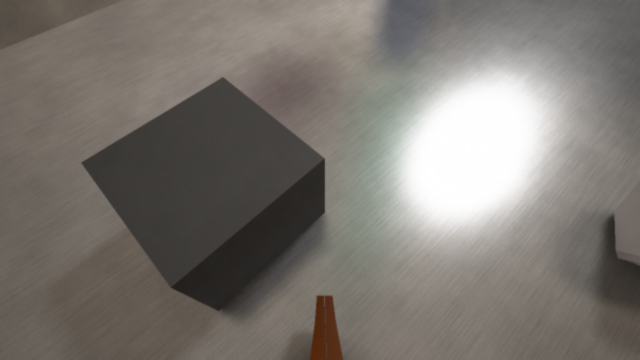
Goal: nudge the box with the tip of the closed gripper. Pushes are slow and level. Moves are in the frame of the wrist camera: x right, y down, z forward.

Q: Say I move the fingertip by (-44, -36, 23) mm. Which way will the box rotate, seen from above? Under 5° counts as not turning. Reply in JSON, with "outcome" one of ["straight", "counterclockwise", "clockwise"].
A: {"outcome": "straight"}

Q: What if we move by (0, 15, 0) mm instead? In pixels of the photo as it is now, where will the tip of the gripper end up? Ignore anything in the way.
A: (324, 340)
